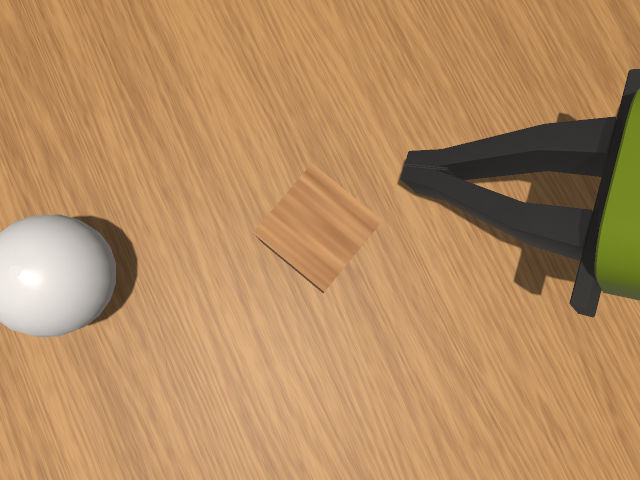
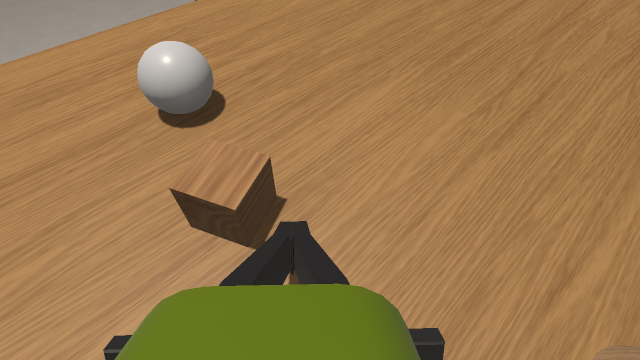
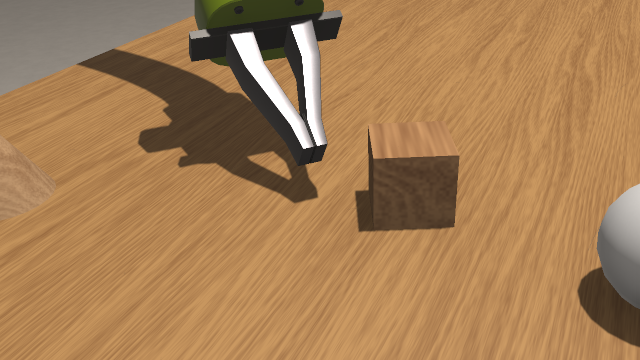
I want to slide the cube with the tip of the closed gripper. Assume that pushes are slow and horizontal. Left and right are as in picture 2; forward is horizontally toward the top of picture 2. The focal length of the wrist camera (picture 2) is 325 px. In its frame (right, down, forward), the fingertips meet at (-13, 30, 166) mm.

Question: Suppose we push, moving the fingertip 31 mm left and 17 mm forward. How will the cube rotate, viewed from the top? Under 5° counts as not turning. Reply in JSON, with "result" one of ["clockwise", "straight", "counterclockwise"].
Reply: {"result": "clockwise"}

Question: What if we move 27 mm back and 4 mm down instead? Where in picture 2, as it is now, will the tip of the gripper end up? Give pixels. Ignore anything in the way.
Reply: (291, 293)

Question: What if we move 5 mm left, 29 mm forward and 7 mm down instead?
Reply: (288, 199)

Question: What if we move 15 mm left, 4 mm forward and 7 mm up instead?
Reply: (263, 224)
